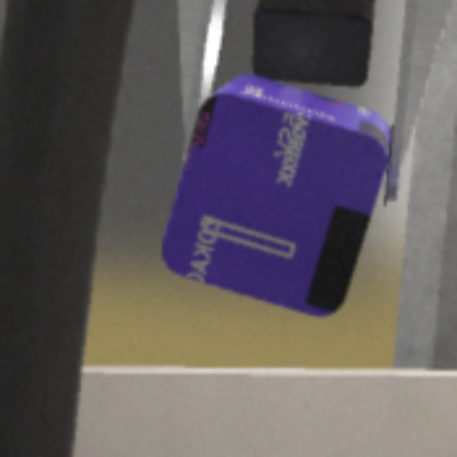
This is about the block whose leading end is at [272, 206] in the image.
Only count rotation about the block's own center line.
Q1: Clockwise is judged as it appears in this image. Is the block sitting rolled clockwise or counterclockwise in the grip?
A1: clockwise

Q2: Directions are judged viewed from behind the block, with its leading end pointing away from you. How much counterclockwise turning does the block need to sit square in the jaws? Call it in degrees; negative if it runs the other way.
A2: -12

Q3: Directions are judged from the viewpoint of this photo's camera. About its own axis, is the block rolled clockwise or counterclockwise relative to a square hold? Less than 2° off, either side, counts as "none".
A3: clockwise

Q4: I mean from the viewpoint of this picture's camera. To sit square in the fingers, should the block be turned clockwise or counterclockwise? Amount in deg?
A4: counterclockwise, 12°

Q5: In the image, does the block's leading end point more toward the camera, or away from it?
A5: toward
